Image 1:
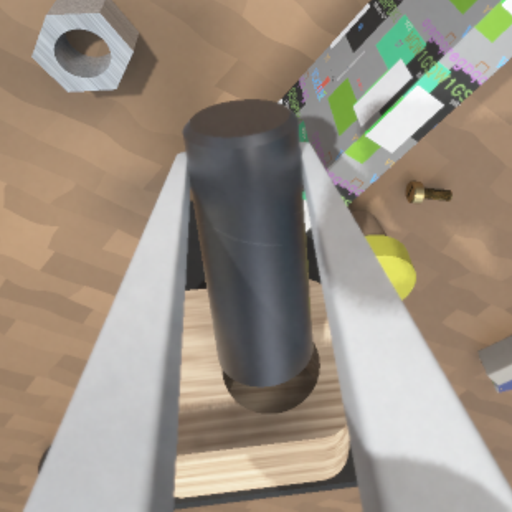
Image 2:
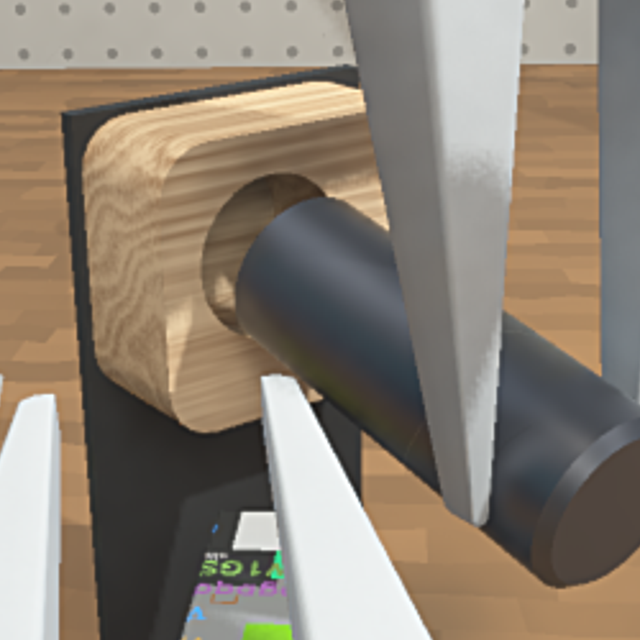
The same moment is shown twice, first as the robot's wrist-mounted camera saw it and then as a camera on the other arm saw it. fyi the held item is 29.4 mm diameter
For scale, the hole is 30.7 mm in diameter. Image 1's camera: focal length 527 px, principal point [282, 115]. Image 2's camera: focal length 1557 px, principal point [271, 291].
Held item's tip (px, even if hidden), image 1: [266, 351]
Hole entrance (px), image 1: [271, 363]
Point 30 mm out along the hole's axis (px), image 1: [266, 304]
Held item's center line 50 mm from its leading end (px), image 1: [250, 212]
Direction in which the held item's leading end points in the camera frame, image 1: [0.07, 0.93, 0.37]
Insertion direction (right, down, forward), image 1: [0.03, 0.82, 0.57]
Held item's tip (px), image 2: [296, 267]
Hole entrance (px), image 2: [272, 256]
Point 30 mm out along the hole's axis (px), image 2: [376, 300]
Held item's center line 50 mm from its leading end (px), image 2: [484, 411]
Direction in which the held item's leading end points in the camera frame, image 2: [-0.58, -0.46, 0.67]
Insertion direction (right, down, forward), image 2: [-0.57, -0.26, 0.78]
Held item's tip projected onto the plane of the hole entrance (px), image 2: [278, 260]
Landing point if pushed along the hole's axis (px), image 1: [266, 360]
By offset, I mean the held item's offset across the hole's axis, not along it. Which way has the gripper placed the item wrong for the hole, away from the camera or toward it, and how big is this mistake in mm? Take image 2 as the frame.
Away from the camera, 1.5 mm.
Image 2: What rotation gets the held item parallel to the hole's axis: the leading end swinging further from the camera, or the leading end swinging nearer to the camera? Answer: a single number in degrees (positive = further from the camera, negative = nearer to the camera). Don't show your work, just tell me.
8
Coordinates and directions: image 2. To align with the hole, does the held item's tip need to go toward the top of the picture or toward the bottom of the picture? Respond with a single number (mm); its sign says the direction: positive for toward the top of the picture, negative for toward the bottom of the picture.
0.2
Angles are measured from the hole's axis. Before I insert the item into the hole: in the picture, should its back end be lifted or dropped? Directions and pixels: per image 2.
Lifted
